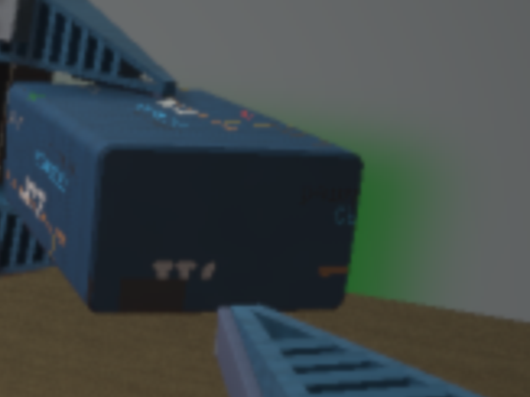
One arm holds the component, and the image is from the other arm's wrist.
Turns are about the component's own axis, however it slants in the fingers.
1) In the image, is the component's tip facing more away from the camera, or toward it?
Toward
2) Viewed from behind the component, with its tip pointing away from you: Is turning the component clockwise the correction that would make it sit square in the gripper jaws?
No
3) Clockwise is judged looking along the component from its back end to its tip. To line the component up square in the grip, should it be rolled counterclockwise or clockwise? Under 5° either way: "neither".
Counterclockwise
